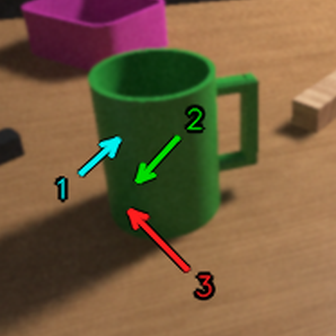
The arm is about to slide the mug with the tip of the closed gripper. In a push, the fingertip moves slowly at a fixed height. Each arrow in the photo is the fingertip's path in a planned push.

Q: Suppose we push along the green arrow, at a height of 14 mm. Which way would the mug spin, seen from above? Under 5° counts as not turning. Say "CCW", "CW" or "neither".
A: CCW
